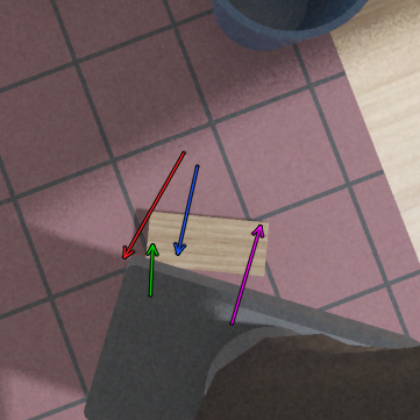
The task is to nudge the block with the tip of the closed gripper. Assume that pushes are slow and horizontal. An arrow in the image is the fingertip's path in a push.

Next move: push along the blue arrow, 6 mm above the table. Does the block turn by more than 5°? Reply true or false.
true
